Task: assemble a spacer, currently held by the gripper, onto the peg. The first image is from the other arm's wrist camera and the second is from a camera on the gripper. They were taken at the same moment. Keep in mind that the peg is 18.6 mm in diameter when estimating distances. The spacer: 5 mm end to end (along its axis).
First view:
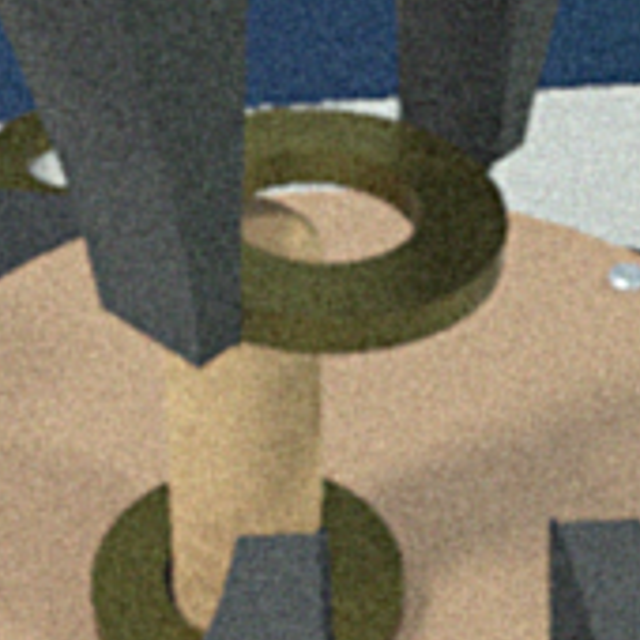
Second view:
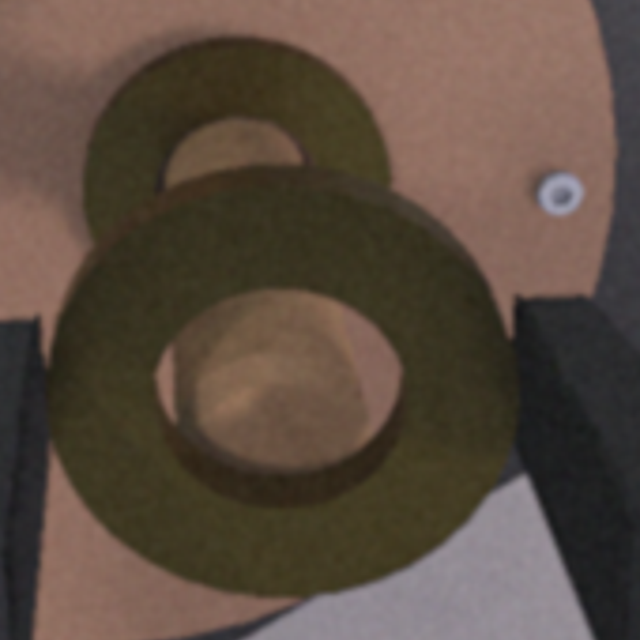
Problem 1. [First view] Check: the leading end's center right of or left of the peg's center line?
right
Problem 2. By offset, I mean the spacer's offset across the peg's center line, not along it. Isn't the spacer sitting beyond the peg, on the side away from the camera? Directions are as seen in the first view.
No
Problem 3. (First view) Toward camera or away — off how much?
8 mm toward the camera.
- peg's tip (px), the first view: [239, 231]
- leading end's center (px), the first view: [317, 240]
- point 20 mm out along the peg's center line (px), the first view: [236, 80]
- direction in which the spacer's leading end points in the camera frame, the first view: [-0.04, 0.87, 0.50]
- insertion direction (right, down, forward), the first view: [0.01, 0.85, 0.53]
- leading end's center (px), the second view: [277, 371]
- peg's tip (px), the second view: [274, 451]
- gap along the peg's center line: 5 mm
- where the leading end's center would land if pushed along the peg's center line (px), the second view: [273, 341]
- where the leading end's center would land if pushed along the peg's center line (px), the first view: [317, 275]
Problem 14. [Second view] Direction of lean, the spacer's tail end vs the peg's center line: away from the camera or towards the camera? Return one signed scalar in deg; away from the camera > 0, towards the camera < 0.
-1
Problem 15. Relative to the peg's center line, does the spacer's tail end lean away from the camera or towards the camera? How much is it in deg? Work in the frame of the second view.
towards, 1 degree
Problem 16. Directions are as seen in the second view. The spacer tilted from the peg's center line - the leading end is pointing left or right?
right
